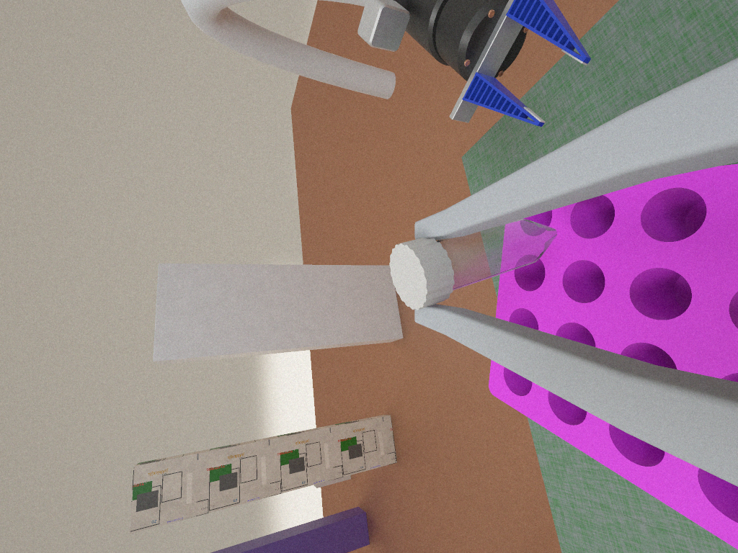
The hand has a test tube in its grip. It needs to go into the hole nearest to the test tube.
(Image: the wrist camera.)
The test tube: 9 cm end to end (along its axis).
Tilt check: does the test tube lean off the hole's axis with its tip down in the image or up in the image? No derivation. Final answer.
up
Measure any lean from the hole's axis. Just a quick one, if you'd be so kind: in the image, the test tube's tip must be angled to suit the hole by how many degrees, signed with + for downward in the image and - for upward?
+14°
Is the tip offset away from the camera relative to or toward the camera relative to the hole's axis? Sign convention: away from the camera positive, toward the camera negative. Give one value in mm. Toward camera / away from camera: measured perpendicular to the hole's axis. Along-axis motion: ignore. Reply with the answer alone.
3.5
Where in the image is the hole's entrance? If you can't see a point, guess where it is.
[591, 216]
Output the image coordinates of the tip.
[552, 233]
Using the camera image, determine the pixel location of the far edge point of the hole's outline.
[570, 215]
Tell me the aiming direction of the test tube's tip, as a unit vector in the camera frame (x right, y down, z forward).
[0.89, -0.25, 0.39]
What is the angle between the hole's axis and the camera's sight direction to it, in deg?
33 deg
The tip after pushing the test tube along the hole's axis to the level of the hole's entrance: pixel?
[581, 235]
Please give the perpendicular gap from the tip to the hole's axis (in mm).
11.1 mm
